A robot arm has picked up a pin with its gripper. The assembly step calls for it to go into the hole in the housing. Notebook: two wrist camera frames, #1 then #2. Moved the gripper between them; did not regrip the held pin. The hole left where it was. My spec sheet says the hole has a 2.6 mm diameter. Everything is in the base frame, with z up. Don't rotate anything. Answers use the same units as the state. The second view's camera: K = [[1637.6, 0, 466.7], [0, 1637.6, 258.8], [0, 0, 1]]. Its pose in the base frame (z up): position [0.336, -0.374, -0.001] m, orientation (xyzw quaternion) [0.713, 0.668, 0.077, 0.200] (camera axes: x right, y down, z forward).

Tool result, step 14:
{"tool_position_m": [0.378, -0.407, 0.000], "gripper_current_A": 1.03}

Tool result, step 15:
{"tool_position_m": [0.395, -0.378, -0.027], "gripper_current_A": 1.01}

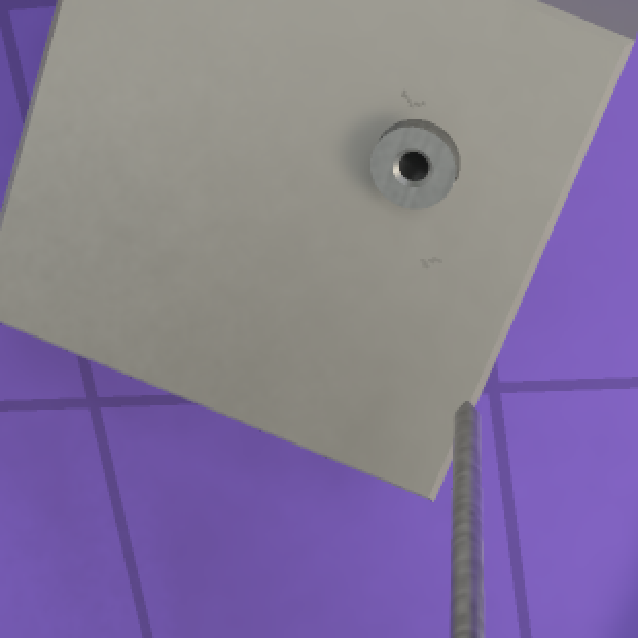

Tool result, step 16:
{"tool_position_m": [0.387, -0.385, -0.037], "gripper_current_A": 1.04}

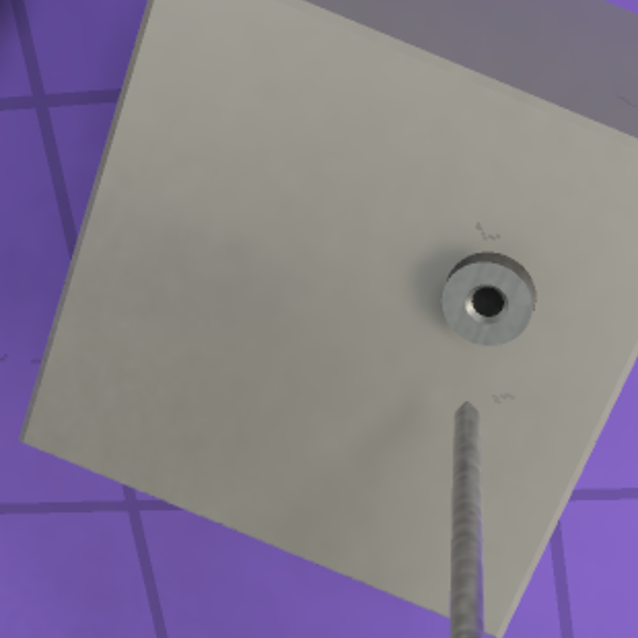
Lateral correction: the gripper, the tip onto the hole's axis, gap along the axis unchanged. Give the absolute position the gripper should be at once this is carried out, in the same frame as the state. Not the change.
[0.384, -0.385, -0.037]

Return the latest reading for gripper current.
1.04 A

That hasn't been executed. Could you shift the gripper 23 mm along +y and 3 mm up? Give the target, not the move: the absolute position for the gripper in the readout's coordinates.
[0.387, -0.362, -0.034]
